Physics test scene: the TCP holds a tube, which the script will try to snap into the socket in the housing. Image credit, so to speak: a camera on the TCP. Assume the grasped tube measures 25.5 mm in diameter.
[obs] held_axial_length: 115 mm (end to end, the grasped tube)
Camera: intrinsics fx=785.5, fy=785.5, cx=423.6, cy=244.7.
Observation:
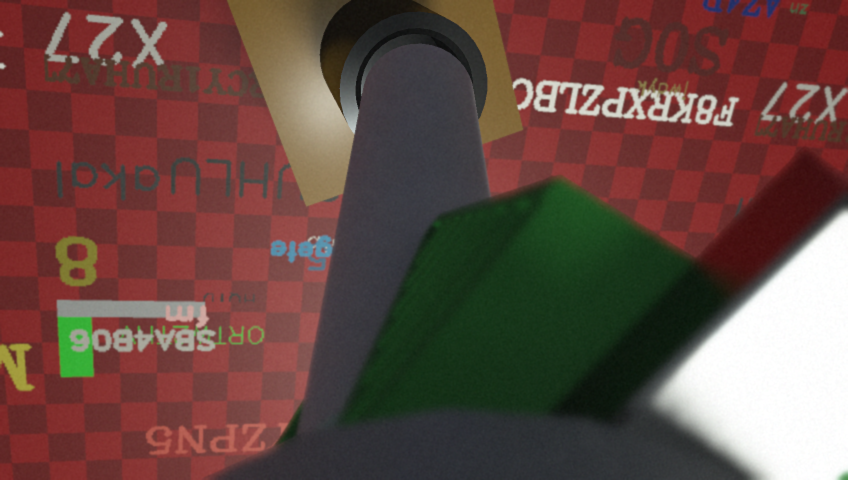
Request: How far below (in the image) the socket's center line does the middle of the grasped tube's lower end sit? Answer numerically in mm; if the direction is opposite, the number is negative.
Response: -1.8
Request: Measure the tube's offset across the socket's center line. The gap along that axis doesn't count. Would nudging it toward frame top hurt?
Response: Yes
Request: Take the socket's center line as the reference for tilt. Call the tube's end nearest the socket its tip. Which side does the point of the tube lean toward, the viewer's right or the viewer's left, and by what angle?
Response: The viewer's right, 13°
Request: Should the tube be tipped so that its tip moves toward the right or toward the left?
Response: Its tip should move toward the left.
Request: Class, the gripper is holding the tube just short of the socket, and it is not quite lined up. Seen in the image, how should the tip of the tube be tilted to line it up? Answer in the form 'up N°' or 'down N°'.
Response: down 7°
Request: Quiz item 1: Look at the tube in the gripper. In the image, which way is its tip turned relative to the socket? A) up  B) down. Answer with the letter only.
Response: A
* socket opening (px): [415, 89]
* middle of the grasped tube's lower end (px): [418, 98]
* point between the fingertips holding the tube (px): [414, 323]
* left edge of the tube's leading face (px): [362, 97]
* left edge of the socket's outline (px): [362, 92]
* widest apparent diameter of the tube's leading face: 111 px
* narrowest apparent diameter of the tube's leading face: 106 px
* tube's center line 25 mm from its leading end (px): [417, 142]
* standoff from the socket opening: 17.3 mm
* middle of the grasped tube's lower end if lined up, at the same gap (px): [430, 105]
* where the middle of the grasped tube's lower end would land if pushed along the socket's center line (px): [403, 83]
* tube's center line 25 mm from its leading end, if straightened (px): [445, 126]
